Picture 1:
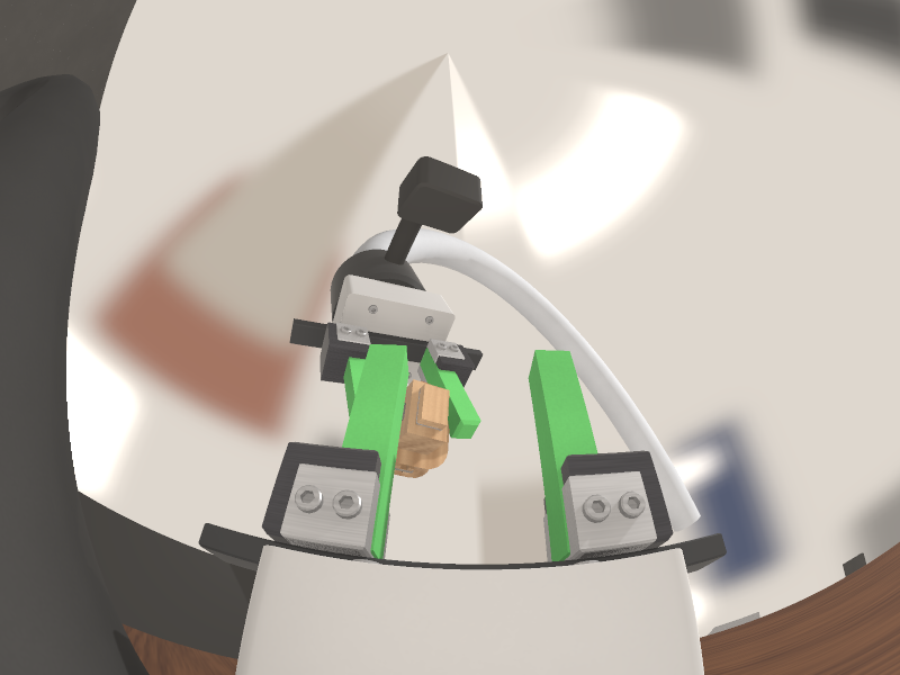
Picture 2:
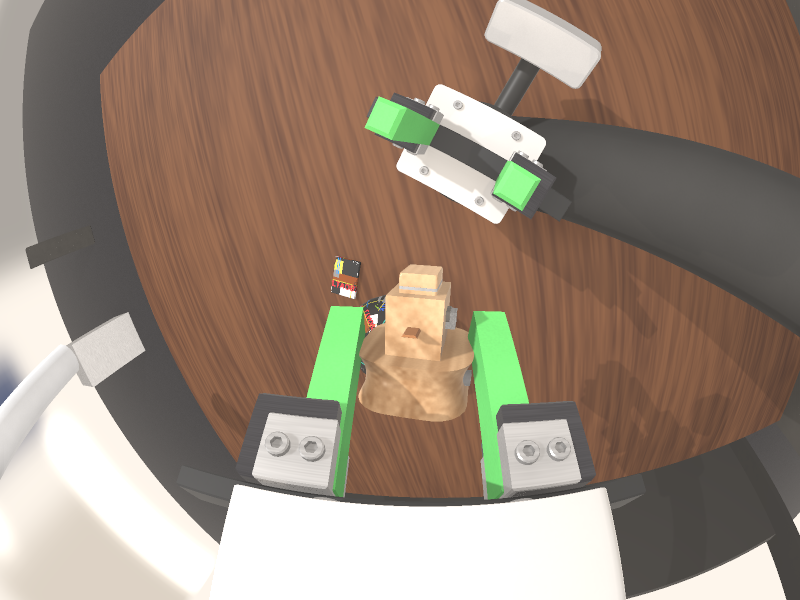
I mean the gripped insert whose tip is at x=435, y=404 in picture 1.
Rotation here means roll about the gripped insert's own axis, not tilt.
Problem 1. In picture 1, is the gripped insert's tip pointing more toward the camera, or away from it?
toward
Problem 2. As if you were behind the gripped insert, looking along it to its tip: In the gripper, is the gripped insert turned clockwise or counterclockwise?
counterclockwise
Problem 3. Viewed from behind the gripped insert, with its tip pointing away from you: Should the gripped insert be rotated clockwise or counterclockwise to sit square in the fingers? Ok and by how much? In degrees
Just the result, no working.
11.7° clockwise
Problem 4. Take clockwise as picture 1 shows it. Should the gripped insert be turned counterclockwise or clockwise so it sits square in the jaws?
counterclockwise
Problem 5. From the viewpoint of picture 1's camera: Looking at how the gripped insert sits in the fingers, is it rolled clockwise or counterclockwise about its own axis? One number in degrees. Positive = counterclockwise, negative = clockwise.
-11.7
